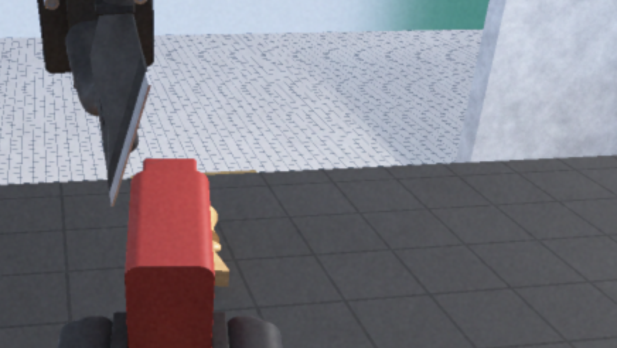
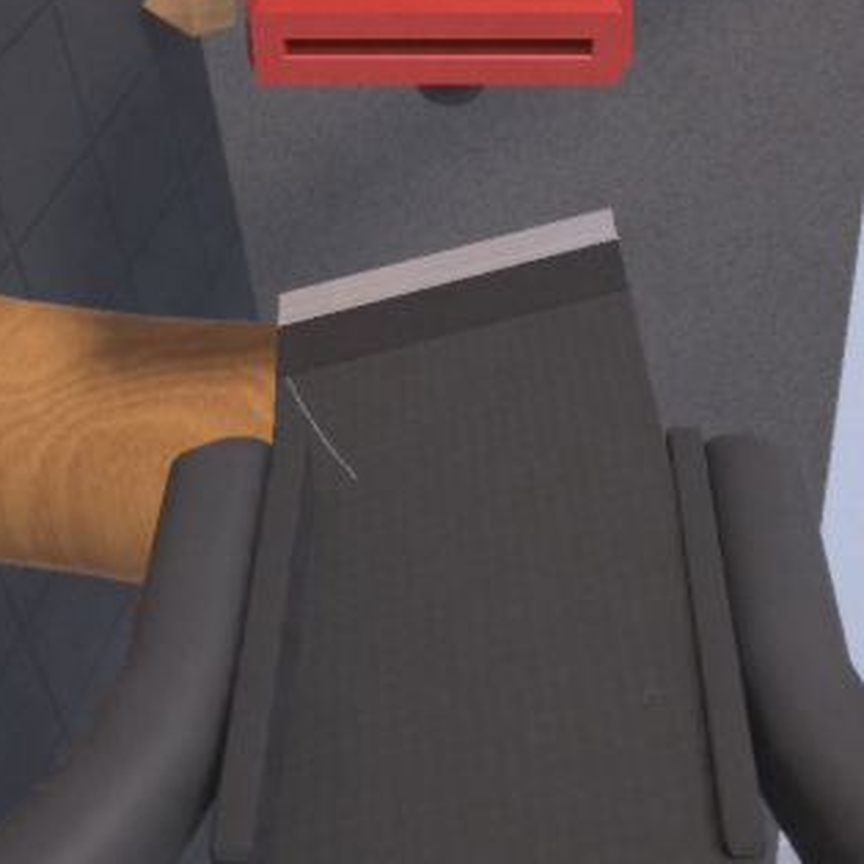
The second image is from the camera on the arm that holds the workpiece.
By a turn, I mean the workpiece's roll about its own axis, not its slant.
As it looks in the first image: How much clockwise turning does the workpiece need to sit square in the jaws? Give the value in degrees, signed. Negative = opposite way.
-15
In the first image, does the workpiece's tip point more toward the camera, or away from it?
toward
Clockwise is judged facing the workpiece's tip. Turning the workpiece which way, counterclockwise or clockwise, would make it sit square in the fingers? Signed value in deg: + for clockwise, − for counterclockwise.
-15
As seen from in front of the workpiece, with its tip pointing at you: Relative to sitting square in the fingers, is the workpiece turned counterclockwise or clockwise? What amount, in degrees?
clockwise, 15 degrees
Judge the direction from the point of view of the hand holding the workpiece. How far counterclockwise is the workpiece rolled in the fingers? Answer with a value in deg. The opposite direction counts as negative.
15
